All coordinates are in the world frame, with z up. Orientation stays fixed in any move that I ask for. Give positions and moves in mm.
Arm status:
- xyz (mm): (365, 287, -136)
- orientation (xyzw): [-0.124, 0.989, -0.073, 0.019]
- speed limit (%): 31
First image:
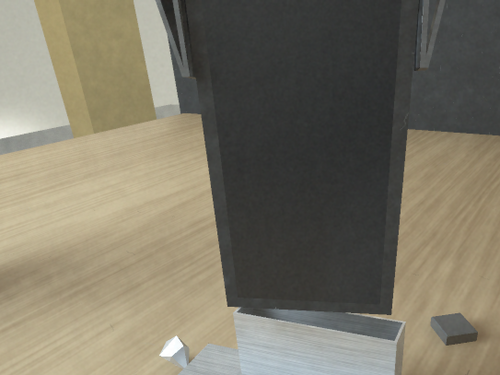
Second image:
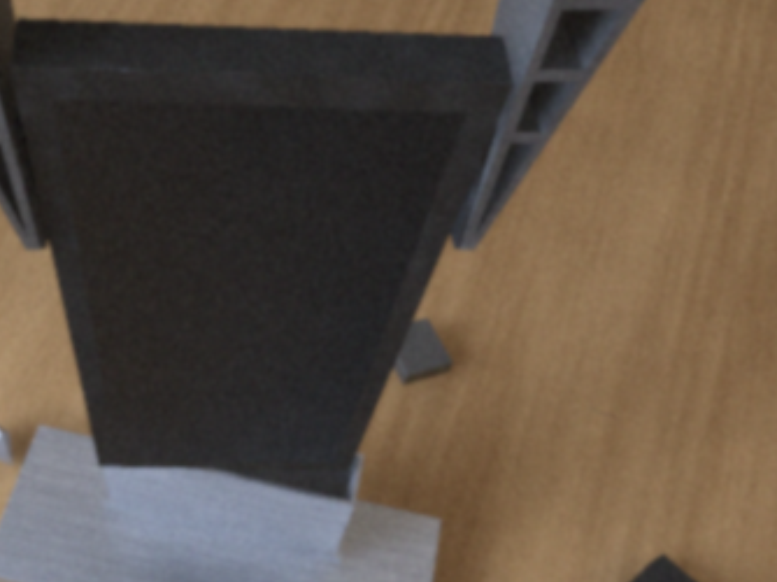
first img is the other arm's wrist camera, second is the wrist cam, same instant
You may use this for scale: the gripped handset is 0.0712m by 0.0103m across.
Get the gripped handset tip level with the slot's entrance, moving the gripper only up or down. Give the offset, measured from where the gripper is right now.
(0, 0, -11)
